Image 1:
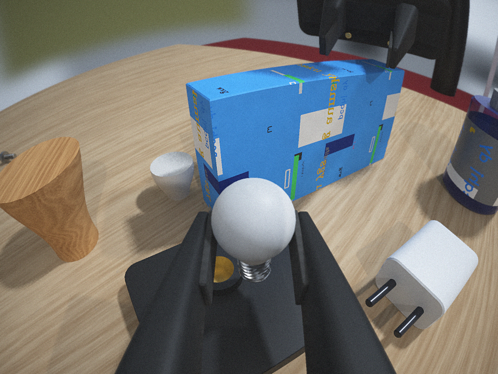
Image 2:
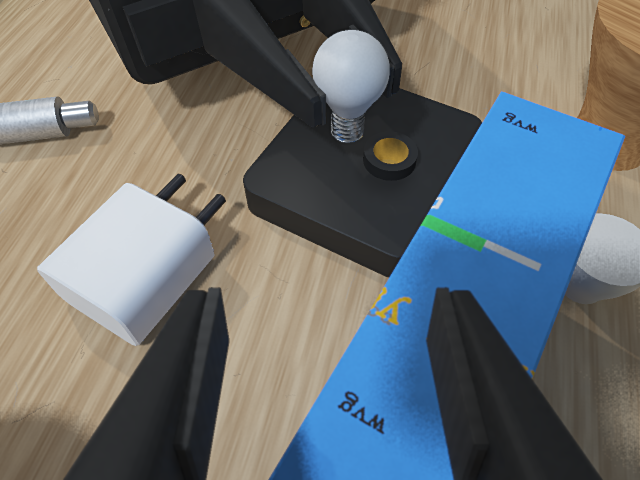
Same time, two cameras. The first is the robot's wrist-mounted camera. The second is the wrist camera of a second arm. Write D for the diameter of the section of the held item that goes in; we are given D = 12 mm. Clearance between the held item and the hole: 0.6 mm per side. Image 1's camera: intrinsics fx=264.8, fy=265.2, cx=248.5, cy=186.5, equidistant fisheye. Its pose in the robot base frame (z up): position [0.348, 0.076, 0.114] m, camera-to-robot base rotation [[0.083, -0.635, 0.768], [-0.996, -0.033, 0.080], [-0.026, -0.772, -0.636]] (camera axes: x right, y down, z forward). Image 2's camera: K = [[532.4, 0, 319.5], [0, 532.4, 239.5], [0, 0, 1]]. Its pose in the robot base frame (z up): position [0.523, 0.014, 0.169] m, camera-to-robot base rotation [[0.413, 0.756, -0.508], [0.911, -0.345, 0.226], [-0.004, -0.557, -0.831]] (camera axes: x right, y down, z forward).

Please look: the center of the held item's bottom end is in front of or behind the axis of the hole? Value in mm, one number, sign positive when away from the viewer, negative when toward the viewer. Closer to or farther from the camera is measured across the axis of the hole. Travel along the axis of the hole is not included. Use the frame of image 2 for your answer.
-3
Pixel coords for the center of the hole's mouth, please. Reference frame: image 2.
(391, 150)
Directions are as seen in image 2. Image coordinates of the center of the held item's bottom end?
(347, 131)
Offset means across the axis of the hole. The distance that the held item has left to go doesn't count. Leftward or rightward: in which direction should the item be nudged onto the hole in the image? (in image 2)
Rightward
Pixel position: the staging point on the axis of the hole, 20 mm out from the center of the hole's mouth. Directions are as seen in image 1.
(211, 238)
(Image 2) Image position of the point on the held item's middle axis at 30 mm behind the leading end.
(351, 62)
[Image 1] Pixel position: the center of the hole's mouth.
(218, 268)
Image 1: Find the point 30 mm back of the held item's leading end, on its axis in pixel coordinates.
(253, 211)
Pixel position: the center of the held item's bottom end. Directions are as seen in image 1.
(254, 269)
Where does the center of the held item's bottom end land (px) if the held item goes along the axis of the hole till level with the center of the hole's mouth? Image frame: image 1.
(254, 283)
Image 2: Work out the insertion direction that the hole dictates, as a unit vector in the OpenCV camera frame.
[0.00, 0.56, 0.83]
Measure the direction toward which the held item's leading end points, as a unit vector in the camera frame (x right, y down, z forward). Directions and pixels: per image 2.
[0.00, 0.56, 0.83]
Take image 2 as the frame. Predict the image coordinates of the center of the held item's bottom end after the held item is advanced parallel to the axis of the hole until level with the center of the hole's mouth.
(346, 152)
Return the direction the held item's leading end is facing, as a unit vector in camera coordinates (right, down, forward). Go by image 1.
[0.03, 0.77, 0.64]
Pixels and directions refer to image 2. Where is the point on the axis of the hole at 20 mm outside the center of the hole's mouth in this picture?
(397, 110)
